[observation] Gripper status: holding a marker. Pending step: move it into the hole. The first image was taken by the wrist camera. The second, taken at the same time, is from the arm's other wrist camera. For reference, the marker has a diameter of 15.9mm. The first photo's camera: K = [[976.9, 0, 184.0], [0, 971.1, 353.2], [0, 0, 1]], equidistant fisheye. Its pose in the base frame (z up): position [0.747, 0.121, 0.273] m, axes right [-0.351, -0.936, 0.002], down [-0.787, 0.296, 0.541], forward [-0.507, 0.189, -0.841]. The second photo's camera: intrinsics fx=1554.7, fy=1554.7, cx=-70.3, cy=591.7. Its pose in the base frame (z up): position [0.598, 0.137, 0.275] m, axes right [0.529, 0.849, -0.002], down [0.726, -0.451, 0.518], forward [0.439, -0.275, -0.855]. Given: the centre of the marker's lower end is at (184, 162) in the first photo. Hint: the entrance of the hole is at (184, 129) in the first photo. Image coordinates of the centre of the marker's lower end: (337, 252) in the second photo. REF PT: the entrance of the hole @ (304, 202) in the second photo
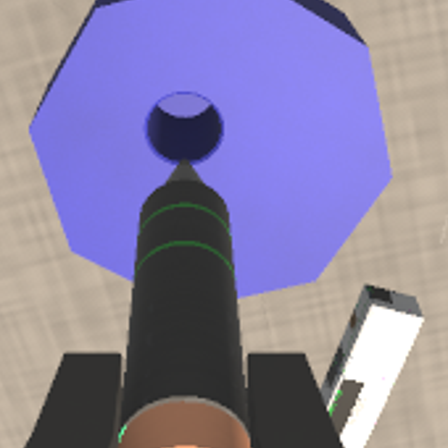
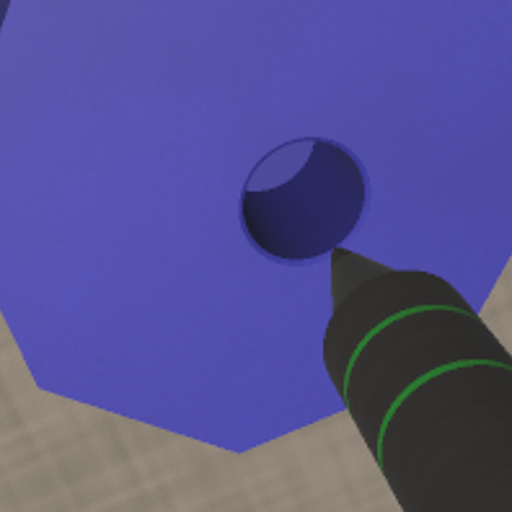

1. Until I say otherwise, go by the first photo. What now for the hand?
It's lined up and straight, so push it straight in.
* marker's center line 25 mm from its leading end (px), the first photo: (184, 213)
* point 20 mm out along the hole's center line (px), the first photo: (184, 162)
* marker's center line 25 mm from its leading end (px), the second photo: (388, 328)
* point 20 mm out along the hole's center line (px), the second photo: (337, 252)
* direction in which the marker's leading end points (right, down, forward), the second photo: [0.00, -0.52, 0.85]
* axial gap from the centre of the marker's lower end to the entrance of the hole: 20 mm
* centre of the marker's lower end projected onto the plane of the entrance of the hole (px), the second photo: (304, 203)
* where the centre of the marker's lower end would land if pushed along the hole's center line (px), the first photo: (184, 129)
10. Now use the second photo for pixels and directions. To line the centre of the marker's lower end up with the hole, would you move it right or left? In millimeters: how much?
0 mm
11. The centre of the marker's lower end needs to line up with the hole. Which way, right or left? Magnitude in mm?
0 mm
